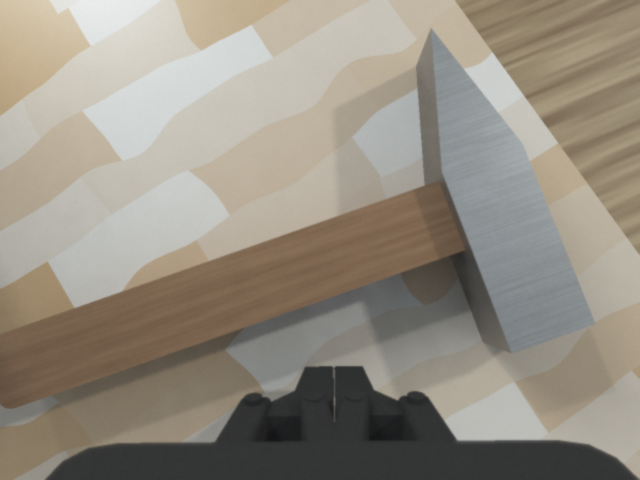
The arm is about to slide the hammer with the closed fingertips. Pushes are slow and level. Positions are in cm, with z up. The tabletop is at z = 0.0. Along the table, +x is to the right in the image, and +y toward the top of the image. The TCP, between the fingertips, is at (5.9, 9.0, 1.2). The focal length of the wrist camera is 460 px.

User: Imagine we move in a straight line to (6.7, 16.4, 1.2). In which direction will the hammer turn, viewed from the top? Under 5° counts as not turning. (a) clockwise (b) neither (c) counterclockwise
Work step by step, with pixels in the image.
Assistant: The push goes from (334, 397) to (359, 161).
In the image, it goes mostly up.
The center of mass is at (463, 222).
The push's line passes left of the center of mass.
Pushing up, left of the center of mass, turns it clockwise.
Answer: a

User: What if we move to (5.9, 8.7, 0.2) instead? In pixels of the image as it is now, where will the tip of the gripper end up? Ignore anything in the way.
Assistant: (335, 397)
